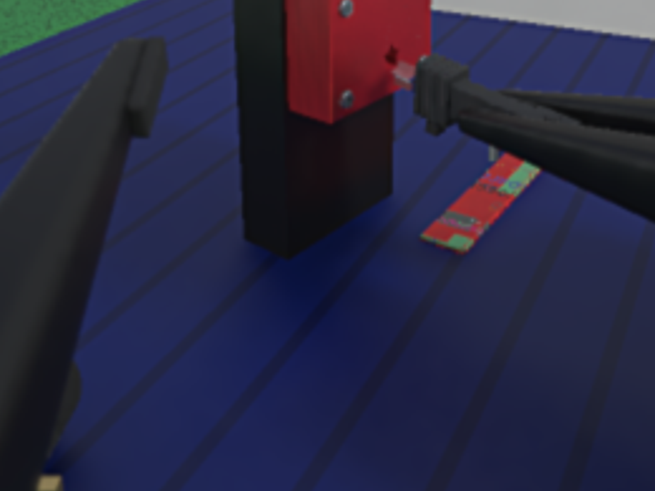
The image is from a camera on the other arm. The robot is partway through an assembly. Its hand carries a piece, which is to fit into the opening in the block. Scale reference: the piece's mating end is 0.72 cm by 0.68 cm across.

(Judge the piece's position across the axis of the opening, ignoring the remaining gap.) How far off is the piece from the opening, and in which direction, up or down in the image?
3.7 mm down

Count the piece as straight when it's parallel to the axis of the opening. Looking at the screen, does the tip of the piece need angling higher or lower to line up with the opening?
Lower

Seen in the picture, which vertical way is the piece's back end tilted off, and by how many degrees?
Down, 7°

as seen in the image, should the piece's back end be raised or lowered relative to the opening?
it should be raised.
